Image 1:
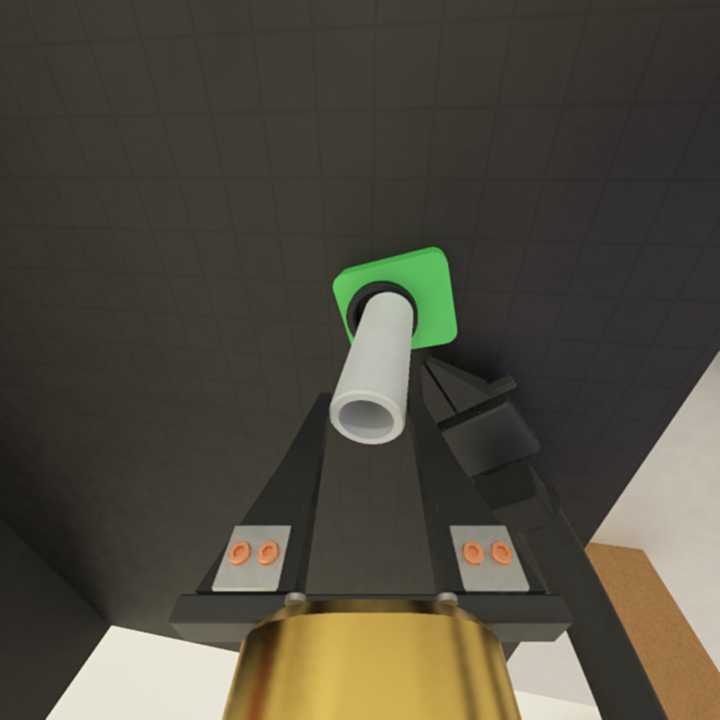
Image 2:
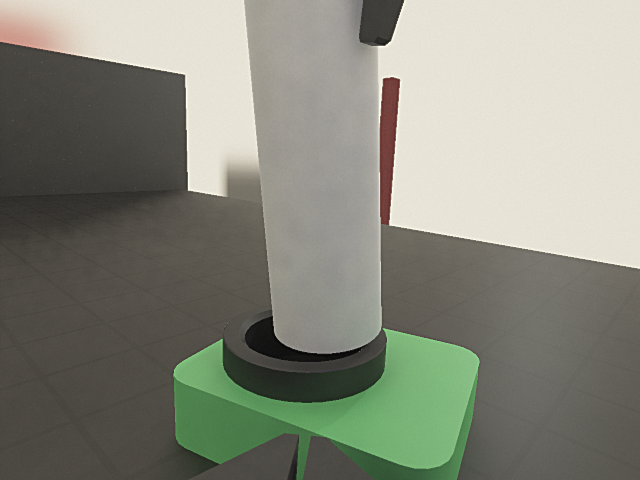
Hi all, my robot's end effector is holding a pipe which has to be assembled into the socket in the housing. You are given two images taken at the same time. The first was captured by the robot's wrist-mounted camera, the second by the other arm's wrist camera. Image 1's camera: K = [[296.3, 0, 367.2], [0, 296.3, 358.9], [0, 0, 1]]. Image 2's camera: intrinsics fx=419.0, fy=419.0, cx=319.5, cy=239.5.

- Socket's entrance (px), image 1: [381, 319]
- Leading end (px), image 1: [388, 315]
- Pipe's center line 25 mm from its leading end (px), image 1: [385, 331]
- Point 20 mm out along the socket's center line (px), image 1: [378, 330]
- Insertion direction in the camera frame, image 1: [0.15, -0.49, 0.86]
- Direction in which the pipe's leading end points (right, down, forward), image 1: [0.16, -0.59, 0.79]
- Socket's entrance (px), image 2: [305, 330]
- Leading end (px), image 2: [327, 324]
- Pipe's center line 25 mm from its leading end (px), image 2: [324, 258]
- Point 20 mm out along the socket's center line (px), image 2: [307, 276]
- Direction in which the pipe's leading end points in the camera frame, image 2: [0.05, 0.96, 0.28]
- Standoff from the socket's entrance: 2 mm
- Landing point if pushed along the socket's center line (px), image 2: [327, 330]
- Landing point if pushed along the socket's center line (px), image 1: [388, 314]
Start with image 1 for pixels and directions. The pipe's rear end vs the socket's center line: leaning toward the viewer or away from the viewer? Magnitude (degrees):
7° away
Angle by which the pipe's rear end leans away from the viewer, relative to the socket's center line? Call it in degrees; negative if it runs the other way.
7
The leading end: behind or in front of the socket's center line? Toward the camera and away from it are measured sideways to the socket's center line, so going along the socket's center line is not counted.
In front
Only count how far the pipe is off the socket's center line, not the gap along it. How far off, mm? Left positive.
-5 mm
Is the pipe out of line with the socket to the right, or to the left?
right
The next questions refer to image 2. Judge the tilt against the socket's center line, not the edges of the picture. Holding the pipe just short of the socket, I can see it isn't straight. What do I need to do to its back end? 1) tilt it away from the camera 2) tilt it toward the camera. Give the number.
1
